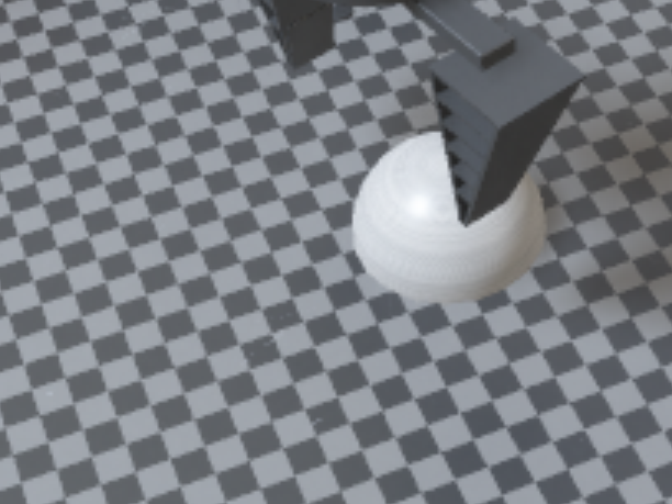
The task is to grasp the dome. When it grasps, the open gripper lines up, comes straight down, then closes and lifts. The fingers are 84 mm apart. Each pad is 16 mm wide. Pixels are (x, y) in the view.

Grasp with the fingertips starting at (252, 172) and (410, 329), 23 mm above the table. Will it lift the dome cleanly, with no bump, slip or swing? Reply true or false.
false
